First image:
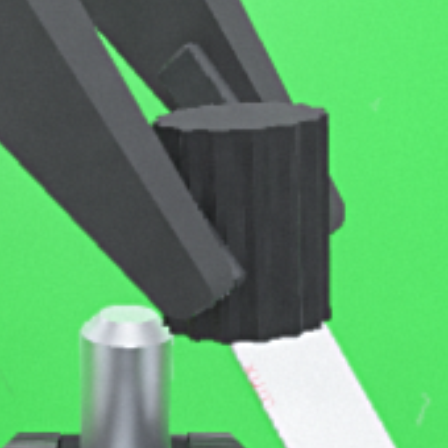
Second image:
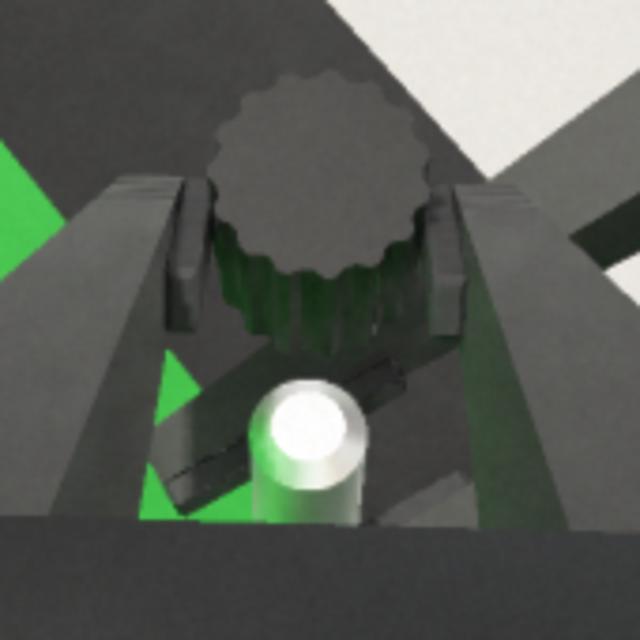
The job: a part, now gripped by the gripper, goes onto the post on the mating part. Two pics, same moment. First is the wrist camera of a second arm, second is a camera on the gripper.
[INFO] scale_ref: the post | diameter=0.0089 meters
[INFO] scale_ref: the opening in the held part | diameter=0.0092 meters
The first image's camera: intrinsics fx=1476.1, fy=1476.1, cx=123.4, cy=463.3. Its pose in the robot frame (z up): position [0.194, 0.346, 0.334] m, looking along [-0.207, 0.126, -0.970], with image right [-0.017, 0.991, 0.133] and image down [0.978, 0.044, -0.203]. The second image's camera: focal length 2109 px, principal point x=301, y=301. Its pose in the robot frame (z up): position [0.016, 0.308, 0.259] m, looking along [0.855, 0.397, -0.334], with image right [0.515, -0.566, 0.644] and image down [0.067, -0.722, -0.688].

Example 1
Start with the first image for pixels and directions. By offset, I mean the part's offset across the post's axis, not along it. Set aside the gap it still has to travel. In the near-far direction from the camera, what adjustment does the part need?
Move it farther from the camera.

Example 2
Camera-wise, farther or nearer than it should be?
Nearer

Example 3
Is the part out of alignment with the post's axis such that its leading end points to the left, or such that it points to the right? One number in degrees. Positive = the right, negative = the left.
5

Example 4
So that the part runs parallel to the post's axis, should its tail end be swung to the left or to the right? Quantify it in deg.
right, 5 deg

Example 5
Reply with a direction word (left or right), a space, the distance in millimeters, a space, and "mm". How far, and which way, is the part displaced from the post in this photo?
right 11 mm

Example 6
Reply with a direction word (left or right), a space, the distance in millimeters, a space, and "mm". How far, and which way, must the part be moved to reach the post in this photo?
left 11 mm

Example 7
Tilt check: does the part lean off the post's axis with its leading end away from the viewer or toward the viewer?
toward
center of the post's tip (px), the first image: x=127, y=313
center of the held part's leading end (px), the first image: x=246, y=319
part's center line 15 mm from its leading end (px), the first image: x=240, y=153
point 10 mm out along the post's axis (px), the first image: x=130, y=210
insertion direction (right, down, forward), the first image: [-0.02, 0.91, 0.41]
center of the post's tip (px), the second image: x=308, y=426
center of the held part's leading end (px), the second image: x=316, y=262
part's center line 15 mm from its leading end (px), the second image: x=319, y=189
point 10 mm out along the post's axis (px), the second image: x=309, y=375
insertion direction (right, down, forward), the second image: [-0.01, 0.41, 0.91]
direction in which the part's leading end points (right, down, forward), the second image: [0.00, 0.32, 0.95]
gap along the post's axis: 2 mm
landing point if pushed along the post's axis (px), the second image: x=316, y=272
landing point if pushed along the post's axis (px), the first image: x=245, y=339

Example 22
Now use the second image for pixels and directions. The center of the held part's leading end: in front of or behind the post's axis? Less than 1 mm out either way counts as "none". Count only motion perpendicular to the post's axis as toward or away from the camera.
behind

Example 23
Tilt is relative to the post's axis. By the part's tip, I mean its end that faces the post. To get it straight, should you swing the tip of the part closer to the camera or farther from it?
closer

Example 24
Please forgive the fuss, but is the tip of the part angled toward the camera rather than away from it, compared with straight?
No
